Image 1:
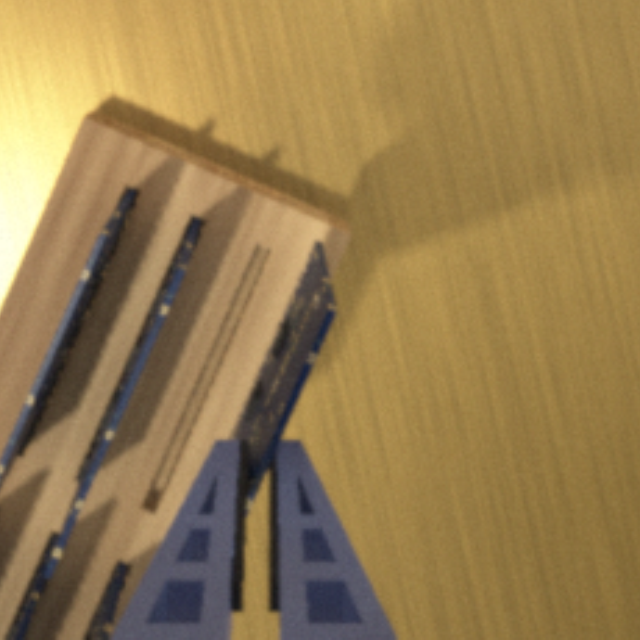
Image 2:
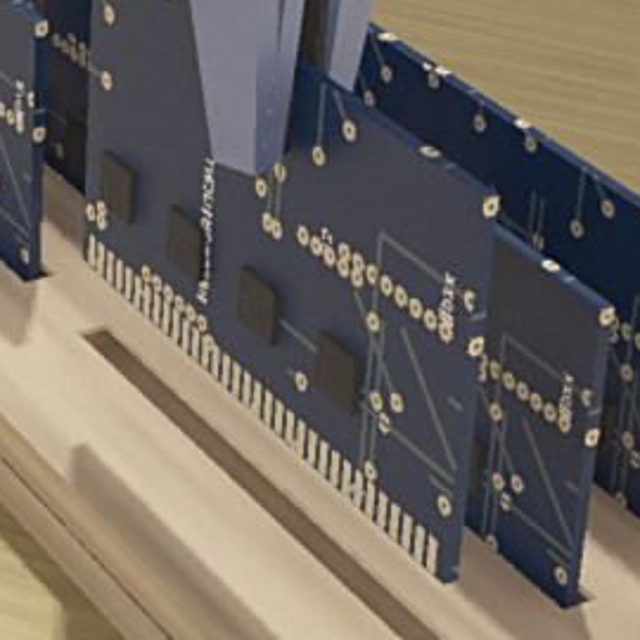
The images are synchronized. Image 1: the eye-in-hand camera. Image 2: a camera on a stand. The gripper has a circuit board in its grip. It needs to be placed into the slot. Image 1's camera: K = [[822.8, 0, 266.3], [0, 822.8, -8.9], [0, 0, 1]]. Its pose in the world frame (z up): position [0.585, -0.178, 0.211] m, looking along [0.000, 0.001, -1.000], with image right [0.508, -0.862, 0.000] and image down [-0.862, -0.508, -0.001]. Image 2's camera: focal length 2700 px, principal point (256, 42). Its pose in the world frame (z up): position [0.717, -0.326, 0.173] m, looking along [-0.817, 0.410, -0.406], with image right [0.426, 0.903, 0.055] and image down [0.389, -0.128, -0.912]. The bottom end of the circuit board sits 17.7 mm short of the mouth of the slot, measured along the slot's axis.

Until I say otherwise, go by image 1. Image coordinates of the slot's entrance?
(206, 379)
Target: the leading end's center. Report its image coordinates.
(256, 382)
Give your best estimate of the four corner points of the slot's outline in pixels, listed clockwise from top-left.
(257, 244), (270, 250), (154, 514), (141, 508)
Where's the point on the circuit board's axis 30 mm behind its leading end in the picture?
(254, 458)
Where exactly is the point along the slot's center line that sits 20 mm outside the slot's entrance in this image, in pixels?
(199, 422)
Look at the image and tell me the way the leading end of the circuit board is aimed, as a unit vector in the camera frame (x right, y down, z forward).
[0.00, 0.00, 1.00]
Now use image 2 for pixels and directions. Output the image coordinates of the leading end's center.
(252, 406)
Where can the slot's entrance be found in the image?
(250, 475)
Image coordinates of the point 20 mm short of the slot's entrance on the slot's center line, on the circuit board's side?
(260, 314)
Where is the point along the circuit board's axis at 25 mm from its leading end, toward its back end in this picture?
(267, 185)
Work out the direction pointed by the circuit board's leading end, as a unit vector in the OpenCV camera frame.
[-0.06, 0.91, 0.41]
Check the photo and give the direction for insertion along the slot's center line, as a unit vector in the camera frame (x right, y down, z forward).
[-0.05, 0.91, 0.41]
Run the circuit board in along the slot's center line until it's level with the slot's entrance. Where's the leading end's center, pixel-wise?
(243, 554)
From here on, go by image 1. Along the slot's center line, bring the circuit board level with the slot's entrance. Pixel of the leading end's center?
(257, 347)
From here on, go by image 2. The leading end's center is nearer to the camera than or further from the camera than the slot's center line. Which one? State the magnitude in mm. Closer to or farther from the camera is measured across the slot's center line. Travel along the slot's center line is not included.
nearer, 14.7 mm
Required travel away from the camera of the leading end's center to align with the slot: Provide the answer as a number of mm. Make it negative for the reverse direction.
14.7
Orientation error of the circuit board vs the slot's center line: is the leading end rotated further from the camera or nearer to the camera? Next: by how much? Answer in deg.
0°
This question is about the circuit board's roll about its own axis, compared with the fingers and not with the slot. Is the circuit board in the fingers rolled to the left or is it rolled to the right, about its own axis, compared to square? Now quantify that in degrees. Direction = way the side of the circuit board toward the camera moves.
left, 24°
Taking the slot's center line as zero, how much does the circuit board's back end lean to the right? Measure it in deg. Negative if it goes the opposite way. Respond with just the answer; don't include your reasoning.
0
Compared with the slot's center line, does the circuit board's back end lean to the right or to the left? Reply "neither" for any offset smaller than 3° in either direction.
neither
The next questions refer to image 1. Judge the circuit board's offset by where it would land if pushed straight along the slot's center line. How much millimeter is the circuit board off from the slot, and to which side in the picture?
11.8 mm to the right
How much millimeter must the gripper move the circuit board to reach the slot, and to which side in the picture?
11.8 mm to the left
